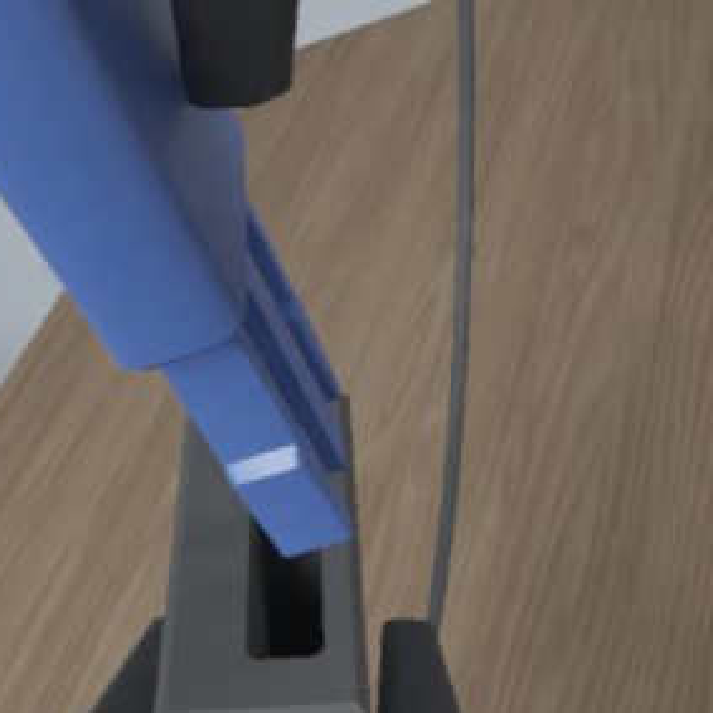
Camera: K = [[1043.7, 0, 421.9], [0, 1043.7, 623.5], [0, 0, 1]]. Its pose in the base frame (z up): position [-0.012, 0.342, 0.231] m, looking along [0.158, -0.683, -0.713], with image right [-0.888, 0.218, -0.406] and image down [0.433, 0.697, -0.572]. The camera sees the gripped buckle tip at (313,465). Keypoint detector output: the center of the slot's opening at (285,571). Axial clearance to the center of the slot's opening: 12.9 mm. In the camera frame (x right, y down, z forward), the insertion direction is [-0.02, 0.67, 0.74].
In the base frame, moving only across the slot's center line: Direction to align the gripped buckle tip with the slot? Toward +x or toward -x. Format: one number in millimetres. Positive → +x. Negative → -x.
+3.0
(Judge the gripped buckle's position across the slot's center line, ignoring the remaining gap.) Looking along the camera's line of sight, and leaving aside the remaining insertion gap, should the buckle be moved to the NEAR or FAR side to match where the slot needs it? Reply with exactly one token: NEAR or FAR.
FAR
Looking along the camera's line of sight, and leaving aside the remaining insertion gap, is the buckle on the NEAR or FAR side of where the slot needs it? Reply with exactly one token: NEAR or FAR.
NEAR
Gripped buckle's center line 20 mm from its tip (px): (207,277)
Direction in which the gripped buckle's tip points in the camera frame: [0.29, 0.54, 0.79]
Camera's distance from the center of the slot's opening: 10.0 cm
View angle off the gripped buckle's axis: 48.2°
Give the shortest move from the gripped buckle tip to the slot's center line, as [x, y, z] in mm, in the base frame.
[3.0, -0.9, 1.4]
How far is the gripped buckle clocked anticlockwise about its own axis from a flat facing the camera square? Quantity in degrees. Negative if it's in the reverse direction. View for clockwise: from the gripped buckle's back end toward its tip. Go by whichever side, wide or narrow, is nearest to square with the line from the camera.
-18.4
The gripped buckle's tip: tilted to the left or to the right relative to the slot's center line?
Right
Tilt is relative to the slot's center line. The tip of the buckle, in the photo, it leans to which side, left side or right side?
right
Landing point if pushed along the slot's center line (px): (321,572)
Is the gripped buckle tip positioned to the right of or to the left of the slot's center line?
Right
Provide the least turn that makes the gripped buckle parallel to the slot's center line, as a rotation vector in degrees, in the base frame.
[3, -19, 2]
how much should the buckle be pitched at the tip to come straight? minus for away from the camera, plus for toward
+5.2°
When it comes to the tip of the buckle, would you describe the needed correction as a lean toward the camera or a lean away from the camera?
Toward
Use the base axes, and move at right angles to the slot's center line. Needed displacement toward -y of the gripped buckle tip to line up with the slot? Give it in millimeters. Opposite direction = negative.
+0.9
